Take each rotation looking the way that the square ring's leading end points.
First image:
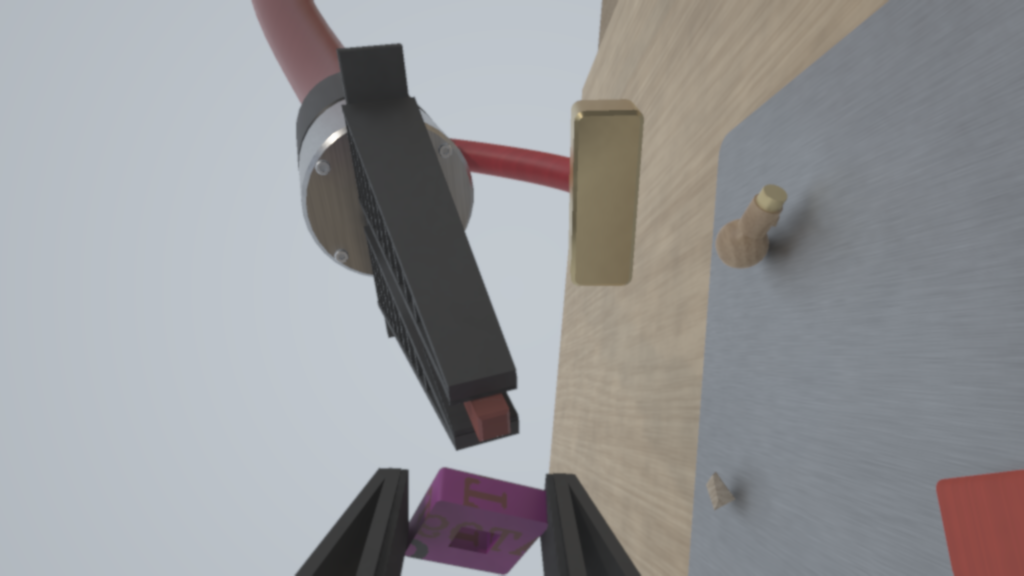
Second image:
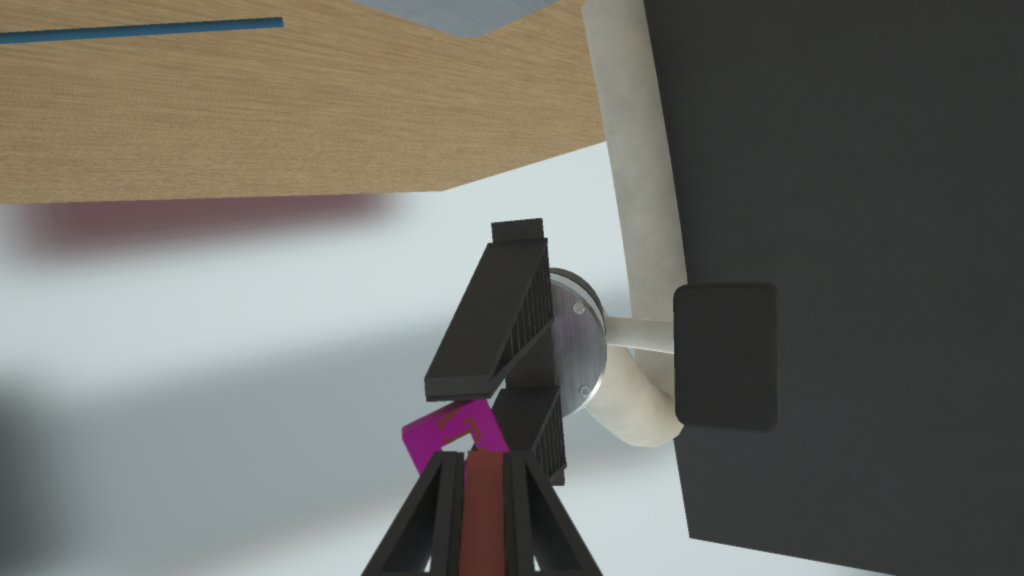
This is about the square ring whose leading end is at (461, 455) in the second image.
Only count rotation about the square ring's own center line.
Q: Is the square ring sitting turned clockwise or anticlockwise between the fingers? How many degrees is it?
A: Clockwise, 19°
